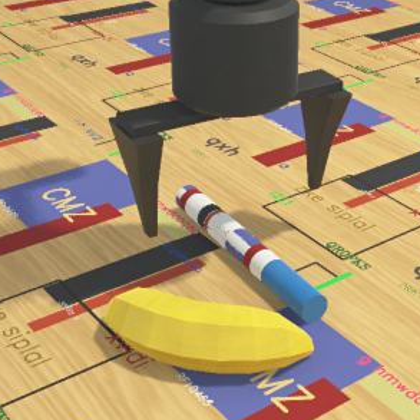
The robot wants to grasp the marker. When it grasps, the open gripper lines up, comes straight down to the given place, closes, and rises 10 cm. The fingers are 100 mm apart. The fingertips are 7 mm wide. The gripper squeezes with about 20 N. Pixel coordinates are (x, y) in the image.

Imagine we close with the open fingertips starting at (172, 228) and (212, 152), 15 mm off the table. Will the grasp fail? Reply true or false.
true
